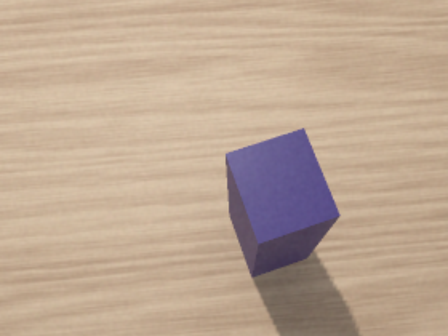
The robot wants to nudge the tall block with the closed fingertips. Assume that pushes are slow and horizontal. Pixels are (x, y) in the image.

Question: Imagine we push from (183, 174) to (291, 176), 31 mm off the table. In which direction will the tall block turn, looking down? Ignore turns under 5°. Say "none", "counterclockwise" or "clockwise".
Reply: clockwise
